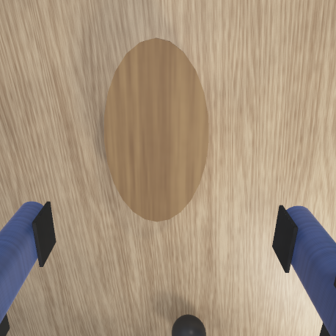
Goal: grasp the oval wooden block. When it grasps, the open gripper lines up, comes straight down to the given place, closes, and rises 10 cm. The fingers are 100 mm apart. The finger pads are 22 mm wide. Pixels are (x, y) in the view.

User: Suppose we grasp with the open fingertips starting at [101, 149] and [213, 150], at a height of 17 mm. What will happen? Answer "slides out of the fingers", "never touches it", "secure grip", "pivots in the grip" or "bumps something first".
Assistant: secure grip
